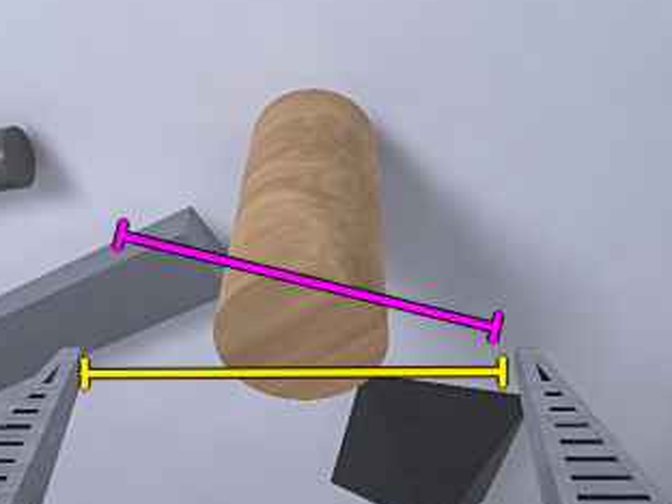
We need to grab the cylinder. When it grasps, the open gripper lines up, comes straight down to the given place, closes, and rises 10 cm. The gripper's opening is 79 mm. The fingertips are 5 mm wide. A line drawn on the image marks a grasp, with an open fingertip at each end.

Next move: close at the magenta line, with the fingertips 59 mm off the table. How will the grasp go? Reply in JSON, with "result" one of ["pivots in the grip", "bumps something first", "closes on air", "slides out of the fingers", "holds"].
{"result": "holds"}
